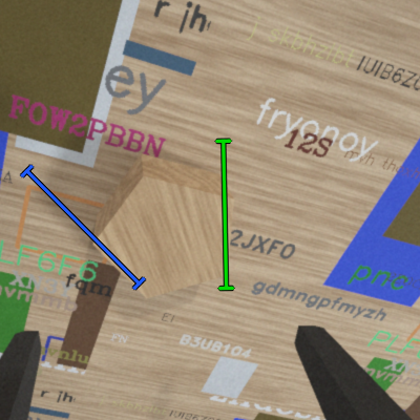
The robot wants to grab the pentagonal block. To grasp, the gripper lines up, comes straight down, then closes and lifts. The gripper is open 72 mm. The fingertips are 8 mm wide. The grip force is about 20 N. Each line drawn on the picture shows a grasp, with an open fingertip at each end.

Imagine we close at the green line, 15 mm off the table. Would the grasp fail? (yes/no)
no
